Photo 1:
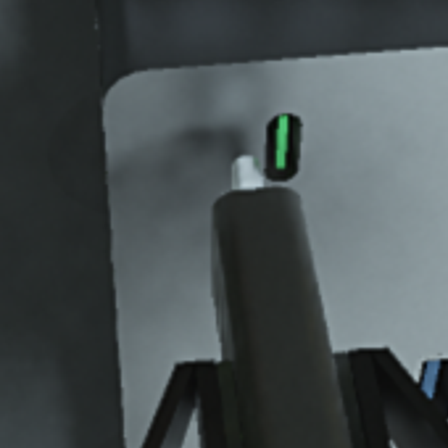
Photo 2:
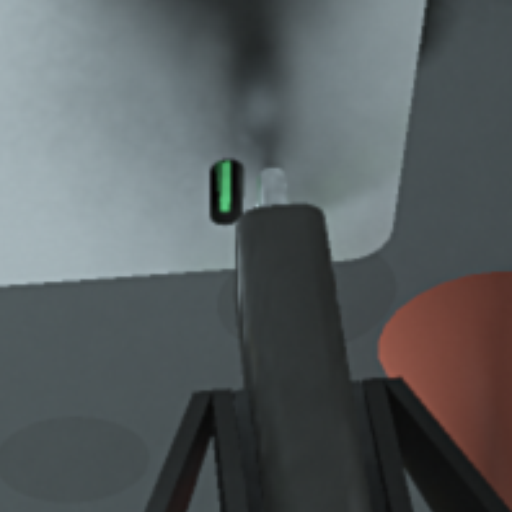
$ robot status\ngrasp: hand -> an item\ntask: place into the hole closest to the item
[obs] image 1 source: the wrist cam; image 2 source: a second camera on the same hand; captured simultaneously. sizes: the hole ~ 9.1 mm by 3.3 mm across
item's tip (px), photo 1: x=244, y=186
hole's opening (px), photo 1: x=282, y=148
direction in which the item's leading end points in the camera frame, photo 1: [-0.04, -0.77, 0.63]
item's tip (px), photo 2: x=270, y=196
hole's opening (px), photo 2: x=226, y=193
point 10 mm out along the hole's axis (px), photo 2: x=237, y=273
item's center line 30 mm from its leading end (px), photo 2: x=306, y=475
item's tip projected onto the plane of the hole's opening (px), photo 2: x=266, y=176
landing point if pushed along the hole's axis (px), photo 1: x=241, y=166
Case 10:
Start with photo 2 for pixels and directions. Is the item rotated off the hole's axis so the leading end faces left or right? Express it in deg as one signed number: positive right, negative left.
+1
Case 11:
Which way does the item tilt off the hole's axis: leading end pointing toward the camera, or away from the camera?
toward
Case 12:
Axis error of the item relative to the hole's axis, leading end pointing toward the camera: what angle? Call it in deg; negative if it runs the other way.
+2
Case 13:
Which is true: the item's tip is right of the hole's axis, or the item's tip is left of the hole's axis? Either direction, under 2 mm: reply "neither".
right
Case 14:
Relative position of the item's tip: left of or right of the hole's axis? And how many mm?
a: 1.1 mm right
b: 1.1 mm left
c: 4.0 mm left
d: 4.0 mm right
d
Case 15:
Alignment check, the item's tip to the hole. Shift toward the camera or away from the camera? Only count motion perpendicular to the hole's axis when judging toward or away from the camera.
away
